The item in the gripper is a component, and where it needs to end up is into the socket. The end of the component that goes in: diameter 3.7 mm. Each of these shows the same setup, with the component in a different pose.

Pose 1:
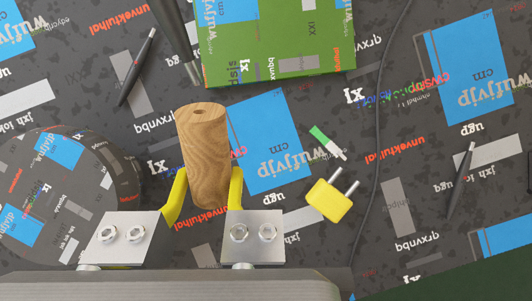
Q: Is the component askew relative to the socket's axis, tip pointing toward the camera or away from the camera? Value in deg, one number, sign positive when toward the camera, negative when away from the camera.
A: -3
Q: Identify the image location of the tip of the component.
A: (198, 83)
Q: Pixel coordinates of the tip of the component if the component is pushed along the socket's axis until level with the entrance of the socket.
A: (203, 111)
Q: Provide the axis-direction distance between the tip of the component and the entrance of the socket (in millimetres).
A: 9.8

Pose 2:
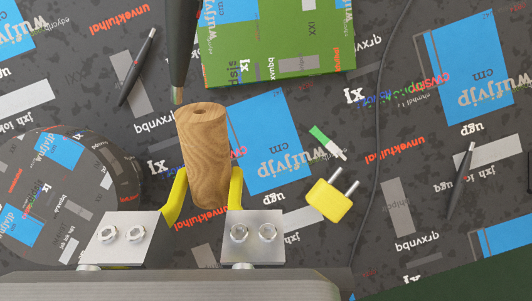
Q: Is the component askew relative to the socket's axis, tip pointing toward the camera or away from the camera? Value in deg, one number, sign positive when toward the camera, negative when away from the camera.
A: -24
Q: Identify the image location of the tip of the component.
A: (176, 100)
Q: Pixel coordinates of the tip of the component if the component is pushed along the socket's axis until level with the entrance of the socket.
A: (178, 110)
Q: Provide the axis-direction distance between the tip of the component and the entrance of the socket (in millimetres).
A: 3.6

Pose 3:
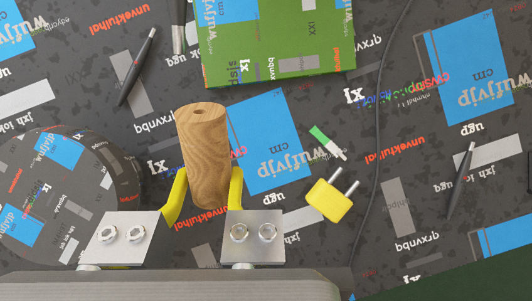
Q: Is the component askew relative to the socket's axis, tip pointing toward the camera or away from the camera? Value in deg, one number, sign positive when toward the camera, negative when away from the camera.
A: 8
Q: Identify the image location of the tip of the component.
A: (179, 54)
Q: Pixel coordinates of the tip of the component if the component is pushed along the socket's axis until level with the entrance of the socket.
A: (190, 113)
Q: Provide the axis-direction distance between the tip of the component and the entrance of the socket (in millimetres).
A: 19.0

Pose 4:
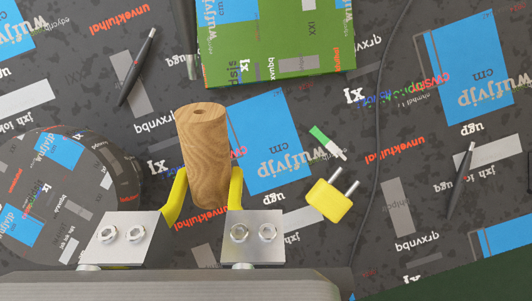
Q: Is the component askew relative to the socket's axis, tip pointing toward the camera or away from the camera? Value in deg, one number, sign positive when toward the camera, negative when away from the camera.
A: 0
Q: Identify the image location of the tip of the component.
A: (194, 78)
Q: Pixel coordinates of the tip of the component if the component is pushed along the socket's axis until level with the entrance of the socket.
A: (200, 111)
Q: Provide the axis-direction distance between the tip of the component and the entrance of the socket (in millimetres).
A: 11.4

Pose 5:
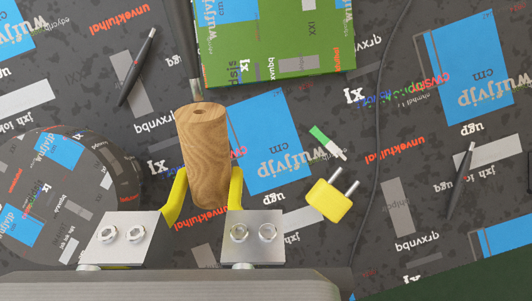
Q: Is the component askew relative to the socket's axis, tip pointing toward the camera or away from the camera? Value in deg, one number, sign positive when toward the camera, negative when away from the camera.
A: 6
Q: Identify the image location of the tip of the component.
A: (199, 99)
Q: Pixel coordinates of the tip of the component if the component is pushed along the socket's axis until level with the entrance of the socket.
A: (200, 107)
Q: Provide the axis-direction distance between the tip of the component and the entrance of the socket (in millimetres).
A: 3.0
